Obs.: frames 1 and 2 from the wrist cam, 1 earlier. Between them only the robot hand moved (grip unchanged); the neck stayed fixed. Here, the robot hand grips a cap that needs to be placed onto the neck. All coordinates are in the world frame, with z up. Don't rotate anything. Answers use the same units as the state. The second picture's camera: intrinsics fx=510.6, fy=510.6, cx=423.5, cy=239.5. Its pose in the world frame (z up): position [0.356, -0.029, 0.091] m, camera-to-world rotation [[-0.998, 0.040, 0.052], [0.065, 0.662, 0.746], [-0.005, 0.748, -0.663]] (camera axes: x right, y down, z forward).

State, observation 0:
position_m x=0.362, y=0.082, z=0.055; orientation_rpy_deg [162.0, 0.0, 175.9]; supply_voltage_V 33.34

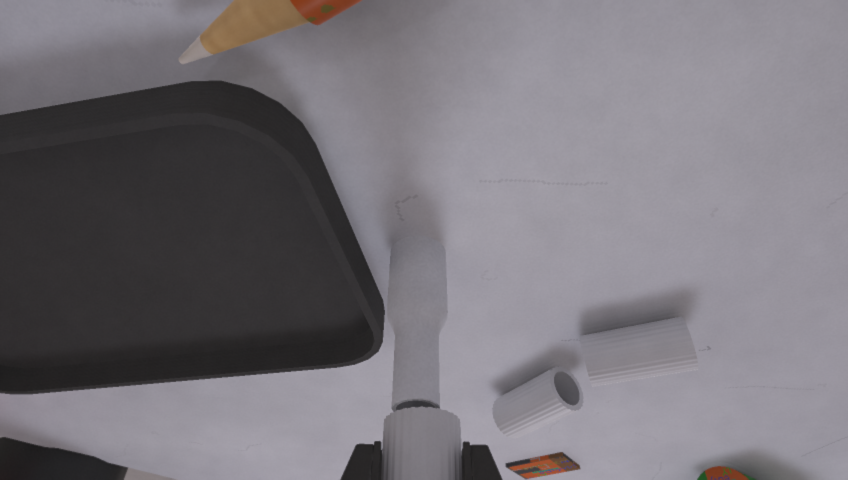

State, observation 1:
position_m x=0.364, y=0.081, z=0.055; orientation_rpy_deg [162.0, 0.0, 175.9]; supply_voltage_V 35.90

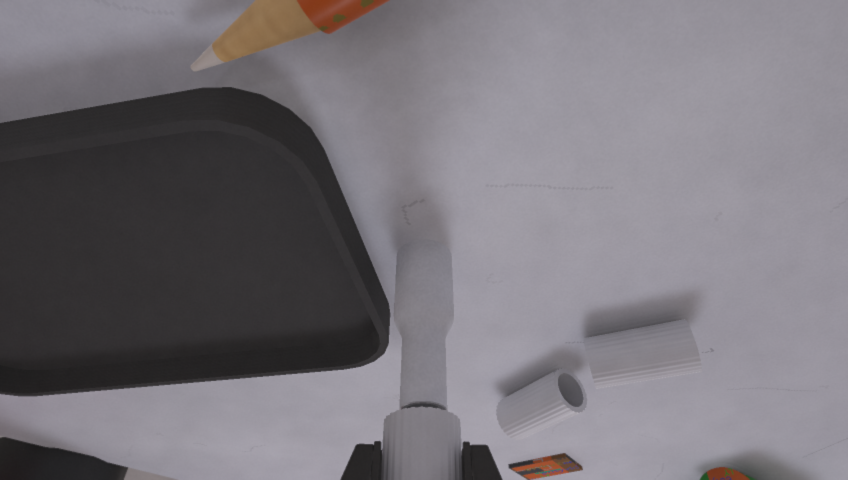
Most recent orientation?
[162.0, 0.0, 175.9]
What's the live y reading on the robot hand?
0.081 m
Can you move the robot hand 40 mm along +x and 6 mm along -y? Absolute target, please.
x=0.404, y=0.075, z=0.055
